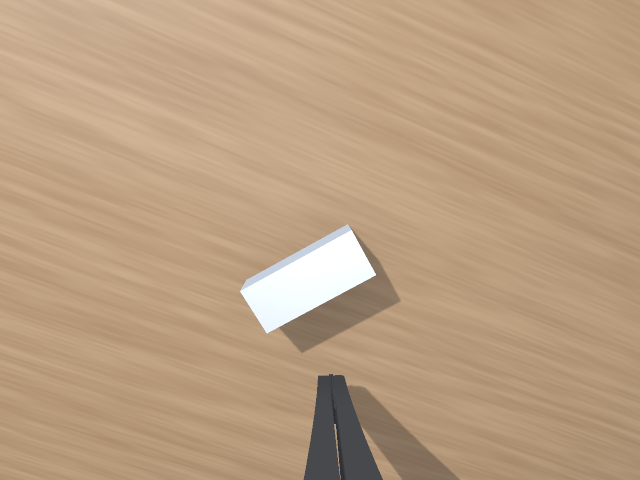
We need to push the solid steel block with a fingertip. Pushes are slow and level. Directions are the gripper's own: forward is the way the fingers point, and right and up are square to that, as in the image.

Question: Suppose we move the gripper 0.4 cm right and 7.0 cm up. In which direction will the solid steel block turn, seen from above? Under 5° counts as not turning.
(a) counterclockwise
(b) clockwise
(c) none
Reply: a
